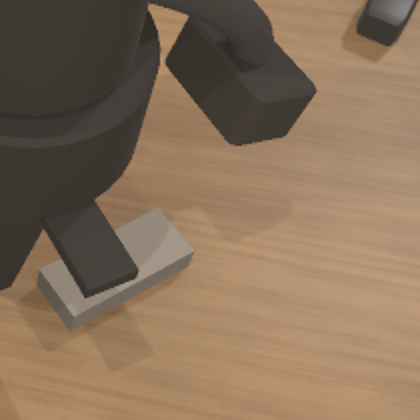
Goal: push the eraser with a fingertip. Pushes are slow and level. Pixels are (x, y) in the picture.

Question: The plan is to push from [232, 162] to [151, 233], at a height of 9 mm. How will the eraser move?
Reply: It slides along with almost no turn.
